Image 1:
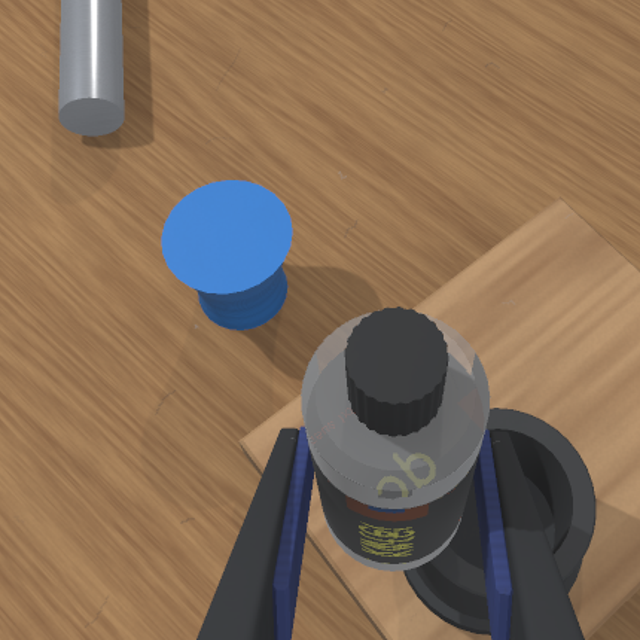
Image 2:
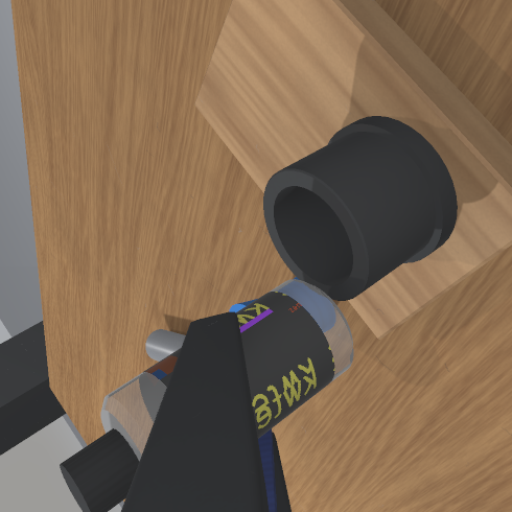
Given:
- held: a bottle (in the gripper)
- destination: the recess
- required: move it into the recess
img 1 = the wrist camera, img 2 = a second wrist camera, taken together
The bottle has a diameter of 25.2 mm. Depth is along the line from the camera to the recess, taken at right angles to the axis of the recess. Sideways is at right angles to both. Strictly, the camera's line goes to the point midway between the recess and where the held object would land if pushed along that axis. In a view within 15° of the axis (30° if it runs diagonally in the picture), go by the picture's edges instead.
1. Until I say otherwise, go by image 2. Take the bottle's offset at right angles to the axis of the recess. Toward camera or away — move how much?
10 mm toward the camera.
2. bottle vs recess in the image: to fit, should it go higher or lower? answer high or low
high
